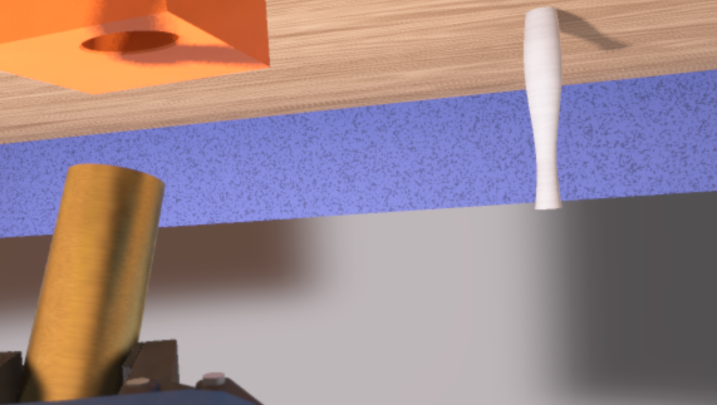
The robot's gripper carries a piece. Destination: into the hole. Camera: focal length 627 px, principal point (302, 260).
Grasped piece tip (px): (117, 178)
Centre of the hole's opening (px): (130, 43)
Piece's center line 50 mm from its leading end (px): (85, 339)
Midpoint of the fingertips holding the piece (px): (81, 373)
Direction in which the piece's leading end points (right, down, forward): [0.09, -0.95, 0.31]
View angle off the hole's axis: 74°
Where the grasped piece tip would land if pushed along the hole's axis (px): (105, 38)
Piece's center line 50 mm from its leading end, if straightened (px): (131, 339)

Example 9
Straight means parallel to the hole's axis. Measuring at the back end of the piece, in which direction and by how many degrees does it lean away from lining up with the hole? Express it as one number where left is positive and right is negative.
+14°

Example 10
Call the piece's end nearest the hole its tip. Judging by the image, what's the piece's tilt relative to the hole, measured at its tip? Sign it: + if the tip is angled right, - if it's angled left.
14°

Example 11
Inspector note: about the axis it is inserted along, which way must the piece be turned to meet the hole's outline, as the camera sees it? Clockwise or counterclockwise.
counterclockwise

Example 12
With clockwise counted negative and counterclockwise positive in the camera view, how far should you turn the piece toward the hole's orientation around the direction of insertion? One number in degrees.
+27°

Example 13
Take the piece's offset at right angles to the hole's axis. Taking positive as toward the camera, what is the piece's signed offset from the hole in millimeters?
+5.2 mm

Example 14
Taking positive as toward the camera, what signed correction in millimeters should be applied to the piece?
-5.2 mm

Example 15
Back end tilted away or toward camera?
toward

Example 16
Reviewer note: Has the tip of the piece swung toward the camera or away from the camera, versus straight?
The tip has swung 19° away from the camera.
